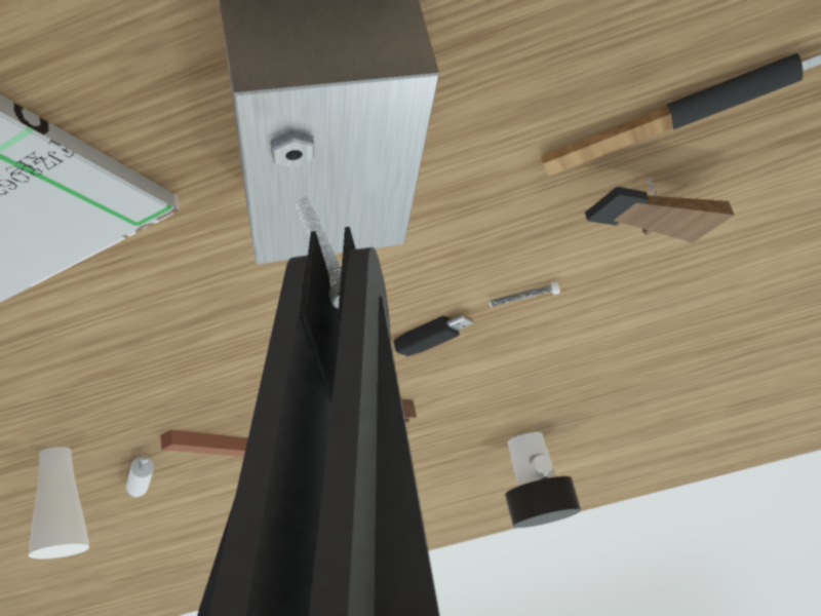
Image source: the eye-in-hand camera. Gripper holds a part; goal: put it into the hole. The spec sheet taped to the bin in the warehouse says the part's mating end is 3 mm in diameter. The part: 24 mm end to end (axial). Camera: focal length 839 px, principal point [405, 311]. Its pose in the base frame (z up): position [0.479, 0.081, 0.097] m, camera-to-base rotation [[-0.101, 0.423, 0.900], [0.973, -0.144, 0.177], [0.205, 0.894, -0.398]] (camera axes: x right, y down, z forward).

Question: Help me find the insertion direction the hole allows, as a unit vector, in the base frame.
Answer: [0.00, 0.00, -1.00]

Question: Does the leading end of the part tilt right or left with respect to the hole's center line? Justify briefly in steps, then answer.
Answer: Leading end at [302, 202]
20 mm back along its center line: [338, 280]
If it were straight, that would be at [321, 302]
The difference has a component of 20.0 px right
At about 6.04 px/mm, that's 20.0 / 6.04 = 3.3 mm
Its back end leans asin(3.3 / 20) = 9° that way, so its leading end points left
So: Left

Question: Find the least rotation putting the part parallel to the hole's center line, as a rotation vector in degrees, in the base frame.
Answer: [8, 16, 0]

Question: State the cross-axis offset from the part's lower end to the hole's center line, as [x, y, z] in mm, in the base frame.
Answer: [0.0, 0.0, 0.0]

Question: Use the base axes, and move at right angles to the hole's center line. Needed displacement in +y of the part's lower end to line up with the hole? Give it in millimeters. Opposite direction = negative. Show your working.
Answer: Move right ≈ 0.0 mm, along [-0.09, 1.00, 0.00]
Move away from the camera ≈ 0.0 mm, along [1.00, 0.09, 0.00]
y: 0.0 × 1.0 + 0.0 × 0.09 = 0.0 mm
So: 0.0

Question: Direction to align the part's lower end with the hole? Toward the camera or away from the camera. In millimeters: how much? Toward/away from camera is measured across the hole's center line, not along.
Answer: 0.0 mm

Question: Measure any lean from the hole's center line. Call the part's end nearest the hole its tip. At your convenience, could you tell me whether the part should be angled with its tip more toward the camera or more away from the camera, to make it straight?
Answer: Toward

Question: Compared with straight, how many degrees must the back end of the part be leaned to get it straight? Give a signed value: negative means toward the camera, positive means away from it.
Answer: +15°
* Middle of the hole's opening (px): [293, 155]
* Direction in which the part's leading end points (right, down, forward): [-0.36, -0.72, 0.60]
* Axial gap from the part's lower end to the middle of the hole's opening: 10.3 mm
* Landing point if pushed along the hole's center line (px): [294, 155]
